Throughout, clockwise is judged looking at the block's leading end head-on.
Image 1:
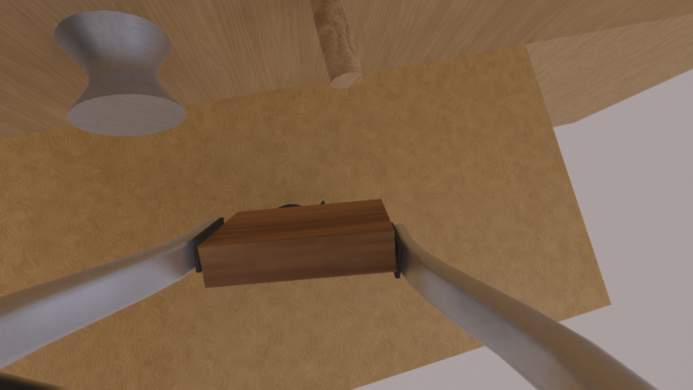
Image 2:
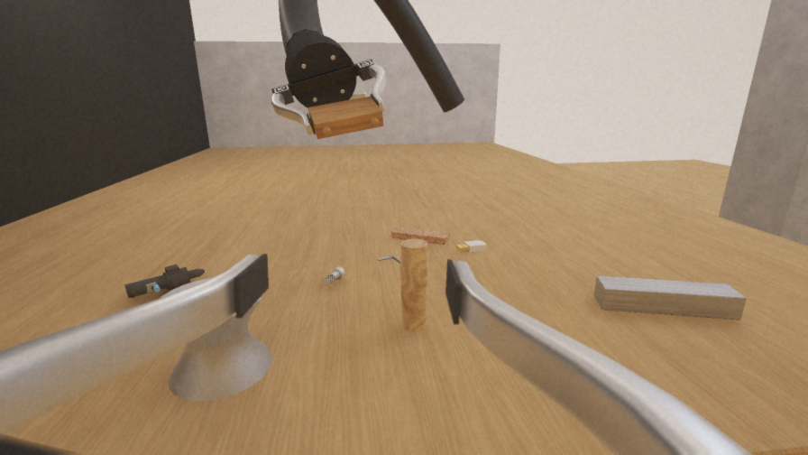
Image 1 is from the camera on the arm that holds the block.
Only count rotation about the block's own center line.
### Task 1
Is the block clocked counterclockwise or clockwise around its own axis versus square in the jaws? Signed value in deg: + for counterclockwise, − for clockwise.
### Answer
-7.0
